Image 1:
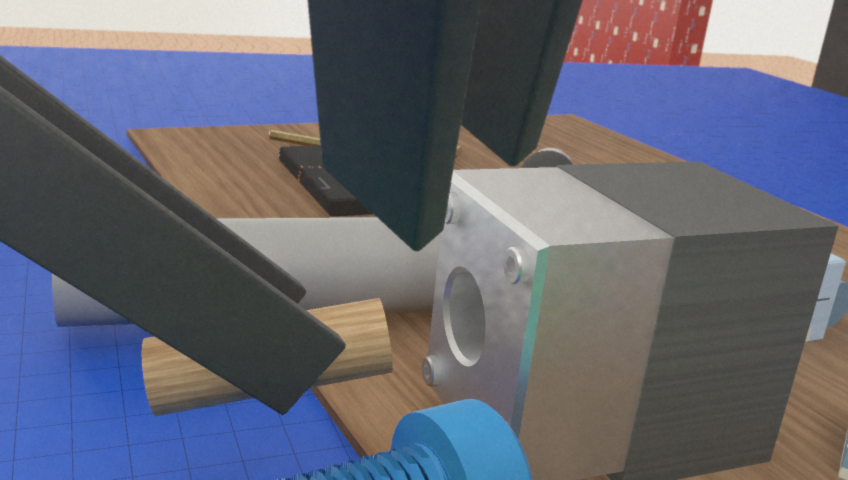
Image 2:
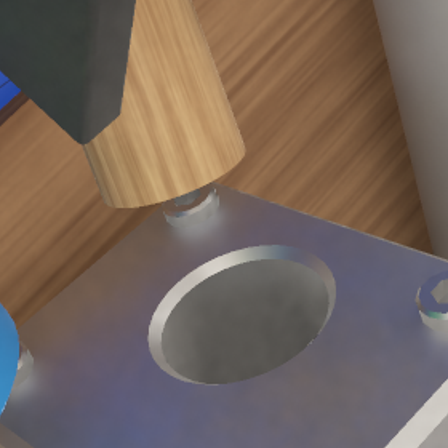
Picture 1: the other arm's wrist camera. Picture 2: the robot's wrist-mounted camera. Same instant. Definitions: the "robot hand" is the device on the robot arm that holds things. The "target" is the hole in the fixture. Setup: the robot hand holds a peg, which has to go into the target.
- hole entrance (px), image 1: (463, 316)
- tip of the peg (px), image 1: (385, 335)
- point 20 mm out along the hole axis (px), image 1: (359, 326)
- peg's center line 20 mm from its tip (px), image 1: (273, 355)
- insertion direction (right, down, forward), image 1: [0.92, -0.05, 0.38]
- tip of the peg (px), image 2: (173, 173)
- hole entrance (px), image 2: (240, 310)
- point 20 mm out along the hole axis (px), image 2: (161, 138)
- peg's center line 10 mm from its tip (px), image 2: (134, 70)
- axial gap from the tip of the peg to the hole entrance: 14 mm
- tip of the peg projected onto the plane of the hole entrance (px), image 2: (227, 292)
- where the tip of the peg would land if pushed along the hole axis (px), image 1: (458, 327)
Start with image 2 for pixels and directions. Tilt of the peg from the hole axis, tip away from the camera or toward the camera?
toward
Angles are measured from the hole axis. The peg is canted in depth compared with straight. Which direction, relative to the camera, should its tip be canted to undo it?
Away from the camera
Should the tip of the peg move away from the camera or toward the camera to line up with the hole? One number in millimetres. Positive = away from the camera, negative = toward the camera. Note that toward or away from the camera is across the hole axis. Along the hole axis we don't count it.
-3
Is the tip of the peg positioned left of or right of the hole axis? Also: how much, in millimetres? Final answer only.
0 mm
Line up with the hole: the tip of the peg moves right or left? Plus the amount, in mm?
0 mm
